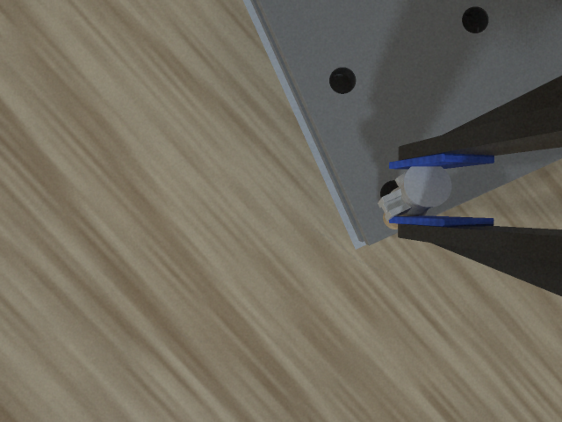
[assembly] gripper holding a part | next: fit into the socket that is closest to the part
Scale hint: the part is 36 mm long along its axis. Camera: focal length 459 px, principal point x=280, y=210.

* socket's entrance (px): x=393, y=193
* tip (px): x=394, y=218
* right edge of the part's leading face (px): x=406, y=218
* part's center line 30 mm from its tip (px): x=421, y=190
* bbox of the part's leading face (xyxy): [382, 206, 406, 229]
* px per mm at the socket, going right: 2.9

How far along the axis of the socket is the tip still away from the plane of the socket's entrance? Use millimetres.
Can't tell exactly from nearly end-on: about 0 to 15 mm. A side view would settle it.
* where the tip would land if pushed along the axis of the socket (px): x=387, y=217
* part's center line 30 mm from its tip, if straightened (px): x=422, y=221
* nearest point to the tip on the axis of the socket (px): x=400, y=193

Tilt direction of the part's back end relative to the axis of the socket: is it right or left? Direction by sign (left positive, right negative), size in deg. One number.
0

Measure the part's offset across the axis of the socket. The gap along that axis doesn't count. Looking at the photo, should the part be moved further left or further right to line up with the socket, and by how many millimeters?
Further right, 2.1 mm

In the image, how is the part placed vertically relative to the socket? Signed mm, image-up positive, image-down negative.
-8.2 mm

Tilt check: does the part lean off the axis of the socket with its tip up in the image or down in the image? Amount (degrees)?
down, 16°

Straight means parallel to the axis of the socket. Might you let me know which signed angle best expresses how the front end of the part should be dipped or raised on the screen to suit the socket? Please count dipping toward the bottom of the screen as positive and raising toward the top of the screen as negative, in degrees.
-16°
